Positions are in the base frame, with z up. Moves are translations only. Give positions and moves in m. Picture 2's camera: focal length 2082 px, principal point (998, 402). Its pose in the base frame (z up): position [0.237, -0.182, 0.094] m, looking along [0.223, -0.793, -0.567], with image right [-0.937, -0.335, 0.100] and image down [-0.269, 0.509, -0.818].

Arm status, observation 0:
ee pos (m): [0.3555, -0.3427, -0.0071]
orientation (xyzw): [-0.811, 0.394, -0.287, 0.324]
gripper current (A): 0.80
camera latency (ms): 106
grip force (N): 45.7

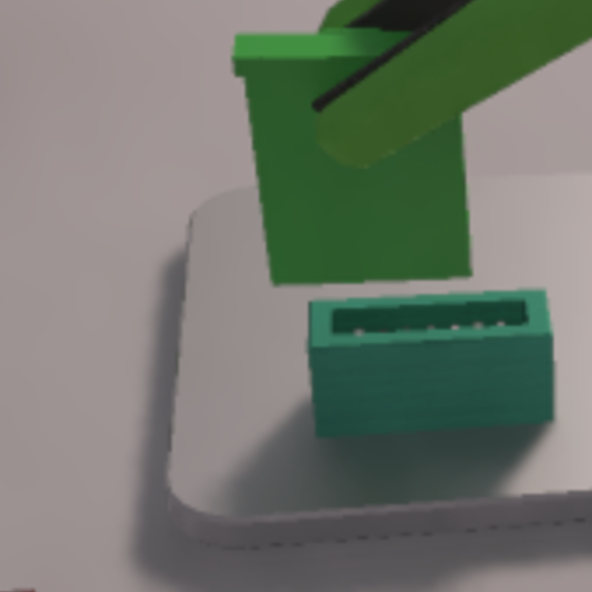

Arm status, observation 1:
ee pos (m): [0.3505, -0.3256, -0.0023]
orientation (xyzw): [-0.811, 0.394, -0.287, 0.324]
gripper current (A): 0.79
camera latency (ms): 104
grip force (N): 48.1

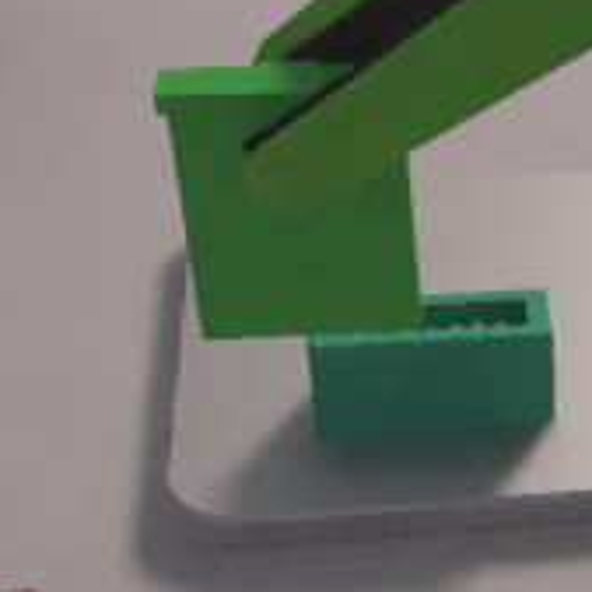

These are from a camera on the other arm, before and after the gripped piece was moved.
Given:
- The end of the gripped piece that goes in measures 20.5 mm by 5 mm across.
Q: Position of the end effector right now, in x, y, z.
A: [0.3505, -0.3256, -0.0023]
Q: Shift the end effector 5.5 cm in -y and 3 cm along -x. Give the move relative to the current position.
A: [-0.0300, -0.0550, 0.0000]
